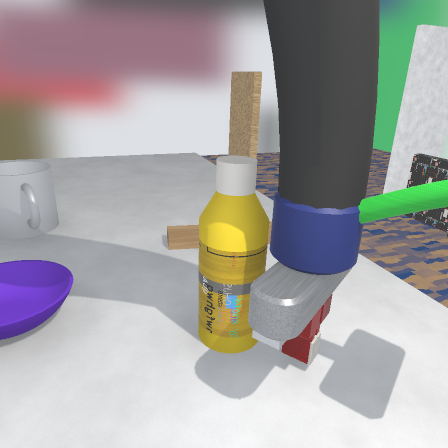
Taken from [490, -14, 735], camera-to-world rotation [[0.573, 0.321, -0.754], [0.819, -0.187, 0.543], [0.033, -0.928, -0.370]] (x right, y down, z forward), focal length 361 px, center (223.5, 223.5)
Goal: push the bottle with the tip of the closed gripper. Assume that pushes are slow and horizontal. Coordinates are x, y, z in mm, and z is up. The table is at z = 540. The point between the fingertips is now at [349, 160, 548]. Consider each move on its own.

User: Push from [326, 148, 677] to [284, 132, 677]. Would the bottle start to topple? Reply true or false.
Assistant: true

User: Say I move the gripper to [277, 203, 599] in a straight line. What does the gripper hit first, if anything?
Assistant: The bottle

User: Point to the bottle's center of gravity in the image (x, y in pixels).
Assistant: [232, 266]

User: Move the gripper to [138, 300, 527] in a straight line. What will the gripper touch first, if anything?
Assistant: The bottle

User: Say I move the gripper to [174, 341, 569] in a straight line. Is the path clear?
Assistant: No.
